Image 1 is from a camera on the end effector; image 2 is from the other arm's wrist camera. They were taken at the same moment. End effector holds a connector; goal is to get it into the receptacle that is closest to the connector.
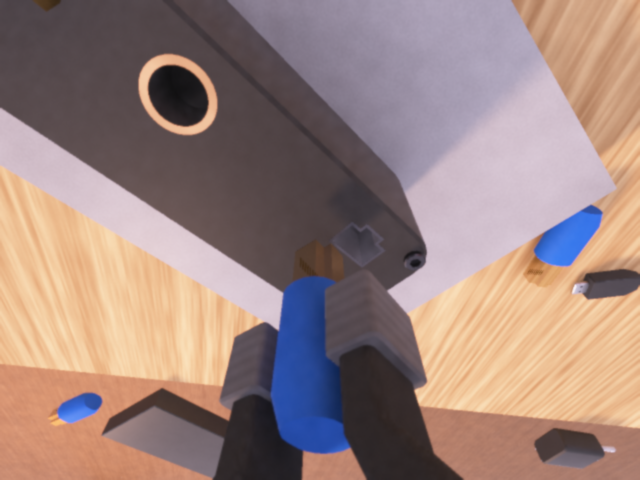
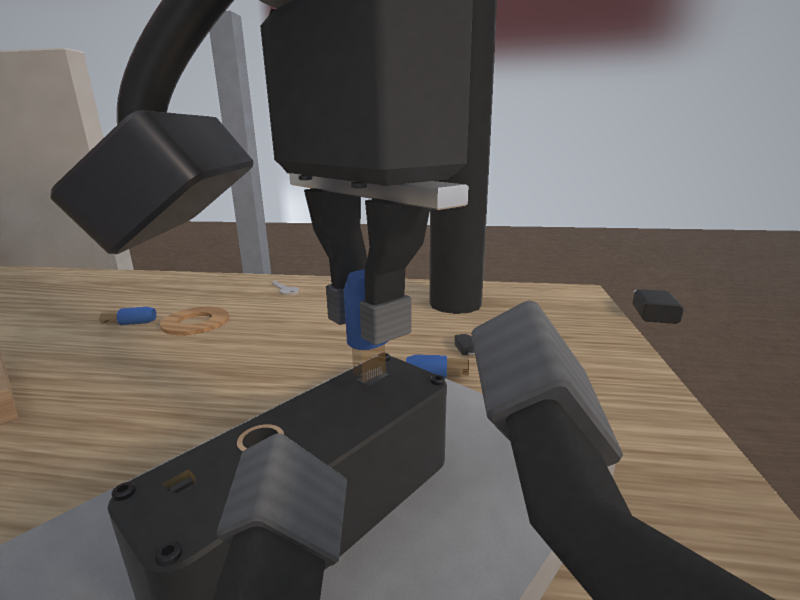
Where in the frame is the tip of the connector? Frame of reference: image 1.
(319, 259)

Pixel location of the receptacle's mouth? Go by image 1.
(357, 245)

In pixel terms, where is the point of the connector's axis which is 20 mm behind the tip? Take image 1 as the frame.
(319, 320)

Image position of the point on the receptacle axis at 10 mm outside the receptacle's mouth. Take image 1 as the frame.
(360, 269)

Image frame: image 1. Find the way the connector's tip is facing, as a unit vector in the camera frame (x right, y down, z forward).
[0.00, -0.60, 0.80]

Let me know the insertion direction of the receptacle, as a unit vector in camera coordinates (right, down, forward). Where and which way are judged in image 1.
[0.00, -0.60, 0.80]

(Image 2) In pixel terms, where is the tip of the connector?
(369, 374)

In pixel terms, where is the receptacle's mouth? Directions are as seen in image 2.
(373, 376)

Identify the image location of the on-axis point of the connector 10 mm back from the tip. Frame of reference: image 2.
(368, 352)

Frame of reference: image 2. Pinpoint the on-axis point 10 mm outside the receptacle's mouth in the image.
(372, 356)

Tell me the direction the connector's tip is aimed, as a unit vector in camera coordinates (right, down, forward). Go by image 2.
[0.01, 0.94, 0.35]

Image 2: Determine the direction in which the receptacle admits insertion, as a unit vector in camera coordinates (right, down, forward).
[0.01, 0.94, 0.35]

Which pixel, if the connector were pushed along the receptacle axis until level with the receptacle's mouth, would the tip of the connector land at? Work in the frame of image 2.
(370, 389)

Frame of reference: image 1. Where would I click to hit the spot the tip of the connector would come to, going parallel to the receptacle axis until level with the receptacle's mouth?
(319, 242)

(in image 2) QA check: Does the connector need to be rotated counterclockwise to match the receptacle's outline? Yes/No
Yes

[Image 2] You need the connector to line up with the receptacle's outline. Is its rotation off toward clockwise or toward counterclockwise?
It's off toward clockwise.

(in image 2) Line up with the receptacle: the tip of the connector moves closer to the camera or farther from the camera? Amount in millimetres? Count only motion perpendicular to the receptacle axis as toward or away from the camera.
10.4 mm farther

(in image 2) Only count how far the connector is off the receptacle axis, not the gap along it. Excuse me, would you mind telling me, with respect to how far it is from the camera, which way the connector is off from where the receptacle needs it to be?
Too near the camera

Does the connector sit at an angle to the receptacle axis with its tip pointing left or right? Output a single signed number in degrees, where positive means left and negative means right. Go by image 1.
0
